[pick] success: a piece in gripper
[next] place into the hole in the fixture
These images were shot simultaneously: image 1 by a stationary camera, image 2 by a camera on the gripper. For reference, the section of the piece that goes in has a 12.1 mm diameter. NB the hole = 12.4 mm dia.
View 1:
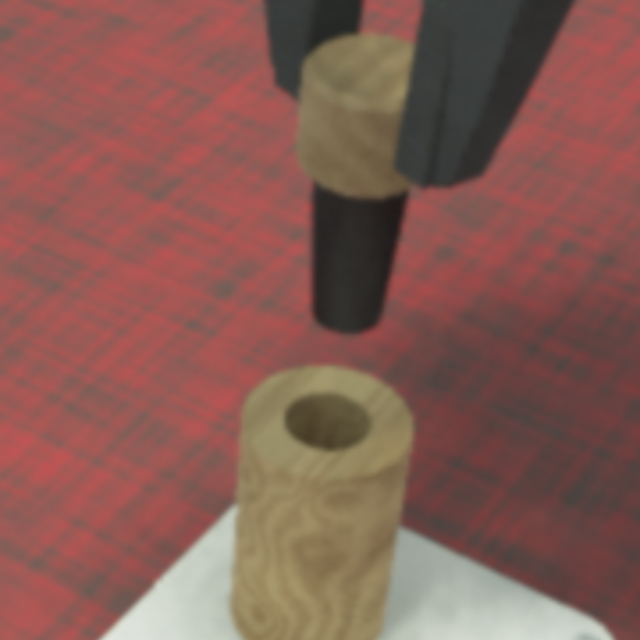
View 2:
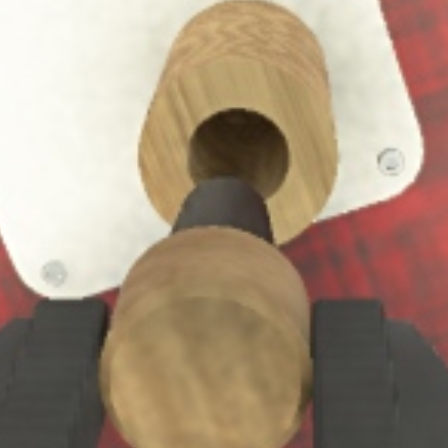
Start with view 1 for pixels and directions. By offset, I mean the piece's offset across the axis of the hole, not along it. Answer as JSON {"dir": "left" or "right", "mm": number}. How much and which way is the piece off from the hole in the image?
{"dir": "right", "mm": 1.0}

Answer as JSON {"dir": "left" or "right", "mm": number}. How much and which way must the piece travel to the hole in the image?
{"dir": "left", "mm": 1.0}

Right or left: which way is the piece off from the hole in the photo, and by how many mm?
Right, 1.0 mm
